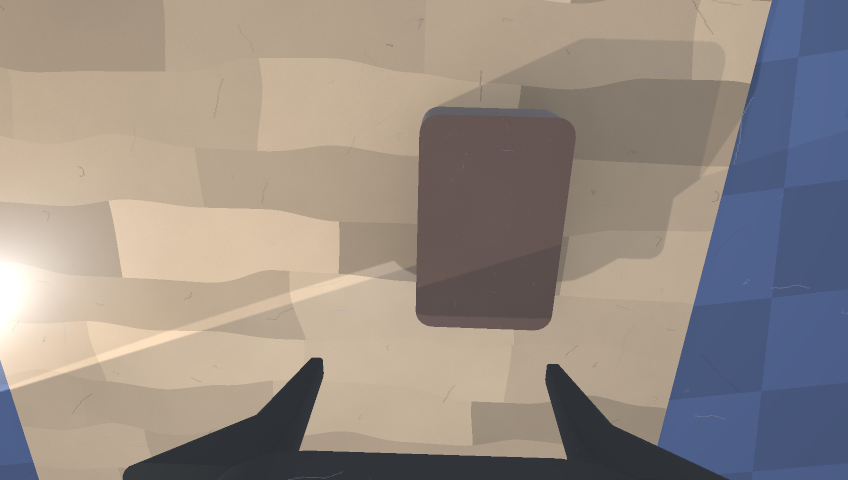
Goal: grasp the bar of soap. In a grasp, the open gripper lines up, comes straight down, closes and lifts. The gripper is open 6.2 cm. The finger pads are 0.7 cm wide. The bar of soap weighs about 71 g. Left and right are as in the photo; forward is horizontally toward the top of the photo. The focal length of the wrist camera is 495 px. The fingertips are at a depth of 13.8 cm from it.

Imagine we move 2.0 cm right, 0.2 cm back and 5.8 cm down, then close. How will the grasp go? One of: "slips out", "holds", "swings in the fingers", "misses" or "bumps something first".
holds

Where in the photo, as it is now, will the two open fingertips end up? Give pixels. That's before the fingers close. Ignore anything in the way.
(408, 281) and (568, 285)

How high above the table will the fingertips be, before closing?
1.1 cm

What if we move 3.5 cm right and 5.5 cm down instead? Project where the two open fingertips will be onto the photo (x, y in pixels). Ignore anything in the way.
(445, 282) and (609, 285)

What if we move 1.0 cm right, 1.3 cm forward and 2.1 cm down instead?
(365, 291) and (567, 296)

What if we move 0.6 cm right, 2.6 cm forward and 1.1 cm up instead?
(332, 303) and (591, 309)

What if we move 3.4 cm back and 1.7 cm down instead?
(341, 423) and (526, 428)

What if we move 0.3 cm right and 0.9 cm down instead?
(340, 349) and (550, 355)

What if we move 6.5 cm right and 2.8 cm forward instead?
(568, 277) and (816, 283)

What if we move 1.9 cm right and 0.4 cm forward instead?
(389, 356) and (615, 362)
